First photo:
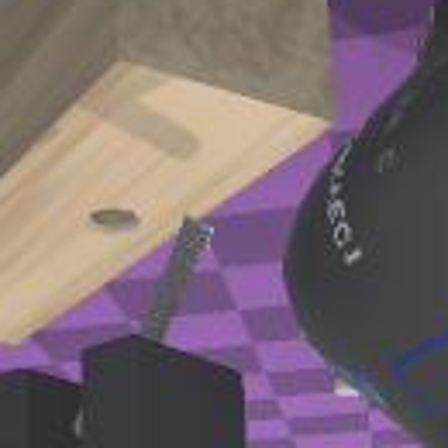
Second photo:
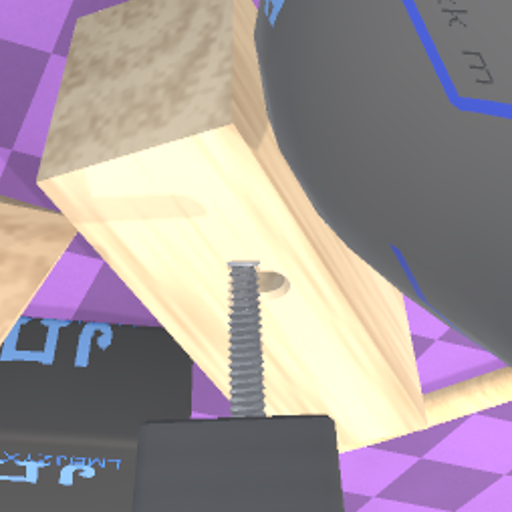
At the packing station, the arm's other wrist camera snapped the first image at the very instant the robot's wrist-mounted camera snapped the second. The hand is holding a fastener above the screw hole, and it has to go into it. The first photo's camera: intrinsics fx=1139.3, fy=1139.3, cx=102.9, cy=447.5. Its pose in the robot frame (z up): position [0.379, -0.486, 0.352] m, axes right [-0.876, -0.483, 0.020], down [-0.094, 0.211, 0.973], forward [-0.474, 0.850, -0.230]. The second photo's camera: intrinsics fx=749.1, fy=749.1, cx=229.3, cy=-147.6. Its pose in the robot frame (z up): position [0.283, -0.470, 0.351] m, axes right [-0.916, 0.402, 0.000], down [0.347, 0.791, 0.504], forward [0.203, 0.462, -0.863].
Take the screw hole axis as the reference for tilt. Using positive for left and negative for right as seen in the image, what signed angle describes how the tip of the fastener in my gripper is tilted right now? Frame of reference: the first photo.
-25°
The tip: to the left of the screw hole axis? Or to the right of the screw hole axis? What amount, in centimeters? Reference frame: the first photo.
right, 0.97 cm
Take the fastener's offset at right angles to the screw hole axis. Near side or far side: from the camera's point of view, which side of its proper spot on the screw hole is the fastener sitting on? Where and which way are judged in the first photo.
Near side
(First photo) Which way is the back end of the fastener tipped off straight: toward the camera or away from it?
The back end is tipped away from the camera.
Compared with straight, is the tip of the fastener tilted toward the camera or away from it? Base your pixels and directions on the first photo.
The tip is tilted 21° toward the camera.
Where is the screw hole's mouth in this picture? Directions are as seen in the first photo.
(112, 221)
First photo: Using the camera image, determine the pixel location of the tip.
(199, 221)
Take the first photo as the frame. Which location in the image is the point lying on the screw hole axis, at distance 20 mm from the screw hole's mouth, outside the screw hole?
(116, 386)
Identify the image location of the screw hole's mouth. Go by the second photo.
(264, 286)
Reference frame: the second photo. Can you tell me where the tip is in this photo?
(243, 261)
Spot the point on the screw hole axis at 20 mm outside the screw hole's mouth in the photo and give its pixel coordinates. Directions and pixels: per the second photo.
(271, 477)
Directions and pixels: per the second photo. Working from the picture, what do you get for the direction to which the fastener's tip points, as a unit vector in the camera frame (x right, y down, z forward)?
[-0.02, -0.89, 0.46]
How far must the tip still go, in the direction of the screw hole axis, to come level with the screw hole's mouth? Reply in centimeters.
0.50 cm
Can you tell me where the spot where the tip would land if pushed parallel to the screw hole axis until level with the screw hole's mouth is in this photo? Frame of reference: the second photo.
(242, 220)
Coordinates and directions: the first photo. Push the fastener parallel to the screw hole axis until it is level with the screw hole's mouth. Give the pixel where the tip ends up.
(197, 178)
